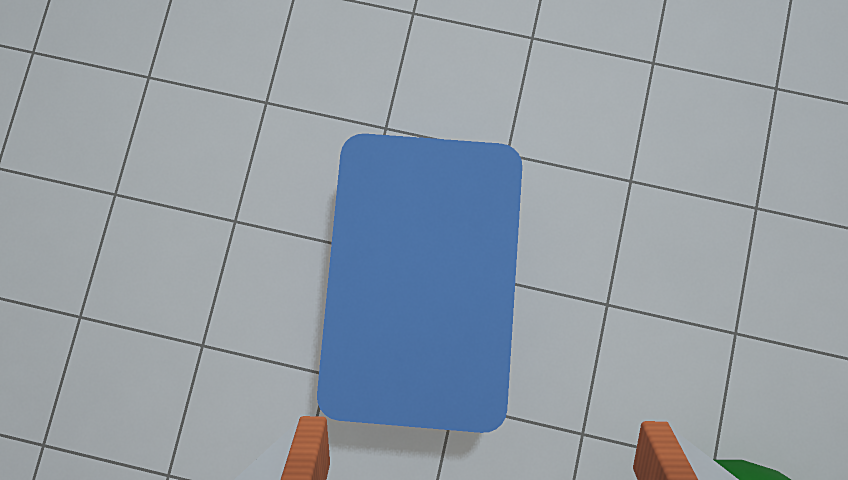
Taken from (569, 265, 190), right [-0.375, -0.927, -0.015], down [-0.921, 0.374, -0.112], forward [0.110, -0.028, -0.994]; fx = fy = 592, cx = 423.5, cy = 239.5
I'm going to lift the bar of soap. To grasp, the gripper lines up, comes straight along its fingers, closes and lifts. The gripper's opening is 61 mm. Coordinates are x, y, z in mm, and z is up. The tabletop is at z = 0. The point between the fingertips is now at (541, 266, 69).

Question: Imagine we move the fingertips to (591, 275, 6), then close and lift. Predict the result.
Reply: A finger hits the bar of soap on the way in.

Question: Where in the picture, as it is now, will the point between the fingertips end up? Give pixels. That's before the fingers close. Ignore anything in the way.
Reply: (376, 254)

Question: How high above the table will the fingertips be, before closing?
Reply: 6 mm
